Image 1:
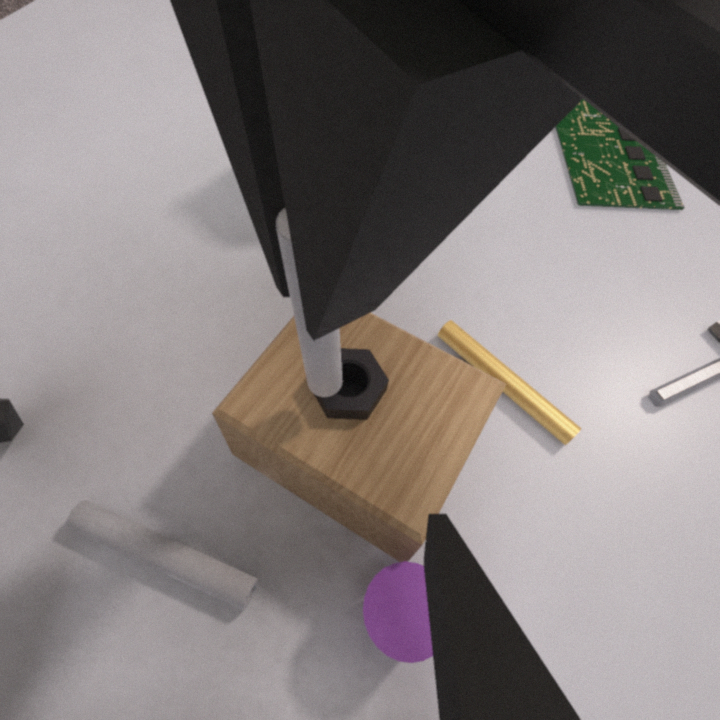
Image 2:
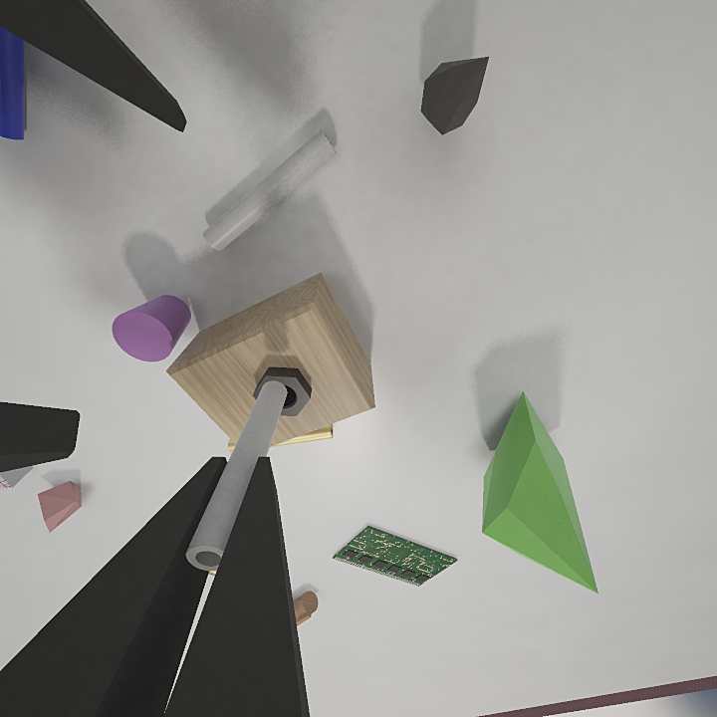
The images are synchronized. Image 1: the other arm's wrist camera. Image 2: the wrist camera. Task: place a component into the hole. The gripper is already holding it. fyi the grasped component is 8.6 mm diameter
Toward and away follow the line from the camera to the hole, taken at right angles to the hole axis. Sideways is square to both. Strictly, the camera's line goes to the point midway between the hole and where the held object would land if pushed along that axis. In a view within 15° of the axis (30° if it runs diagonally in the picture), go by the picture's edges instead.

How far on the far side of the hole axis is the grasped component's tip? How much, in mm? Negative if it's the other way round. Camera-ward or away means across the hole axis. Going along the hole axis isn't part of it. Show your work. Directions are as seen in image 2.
Image 2: leading end at (274,391), hole at (281,397)
Image 1: leading end at (324,380), hole at (349,378)
Let g be the gap along the axis, d the offset away from image 2's camera, and s the offset to the right in image 2
s ≈ -2.9 mm
In image 2 it looks -1.2 mm out along the axis: 0.64 g + 0.77 d + 0.01 s = -1.2
In image 1 it looks -5.9 mm across the axis (right is positive): 0.96 d - 0.28 s = -5.9
Solving: g = 6.6 mm, d = -7.0 mm
=> -7.0

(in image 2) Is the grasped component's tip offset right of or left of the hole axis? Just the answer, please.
left

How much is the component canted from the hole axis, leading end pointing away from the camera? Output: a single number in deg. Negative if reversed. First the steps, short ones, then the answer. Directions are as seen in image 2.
If it were straight, the component would be seen about 39° from end-on
It's seen about 36° from end-on
Its back end leans 39 - 36 = 3° closer to the camera, so its leading end points farther from the camera
=> 3

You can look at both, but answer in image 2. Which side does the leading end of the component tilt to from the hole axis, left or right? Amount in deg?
right, 2°
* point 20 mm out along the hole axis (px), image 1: (351,337)
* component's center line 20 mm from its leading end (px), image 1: (319,341)
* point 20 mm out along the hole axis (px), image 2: (270,436)
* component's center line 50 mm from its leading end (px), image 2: (221,527)
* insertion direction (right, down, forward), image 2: [-0.02, -0.52, 0.85]
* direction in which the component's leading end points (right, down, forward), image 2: [-0.01, -0.47, 0.88]
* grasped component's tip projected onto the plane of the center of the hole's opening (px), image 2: (278,380)
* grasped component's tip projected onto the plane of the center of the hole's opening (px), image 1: (325,392)

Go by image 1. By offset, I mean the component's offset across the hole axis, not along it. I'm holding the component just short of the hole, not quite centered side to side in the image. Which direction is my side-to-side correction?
Rightward.

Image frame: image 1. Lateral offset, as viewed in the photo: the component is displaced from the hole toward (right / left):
Left

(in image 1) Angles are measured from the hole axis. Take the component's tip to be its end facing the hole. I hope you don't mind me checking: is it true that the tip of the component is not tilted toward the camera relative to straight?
Yes

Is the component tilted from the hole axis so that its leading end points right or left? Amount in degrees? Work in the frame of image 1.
right, 2°

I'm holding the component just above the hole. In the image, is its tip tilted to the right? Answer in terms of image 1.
Yes
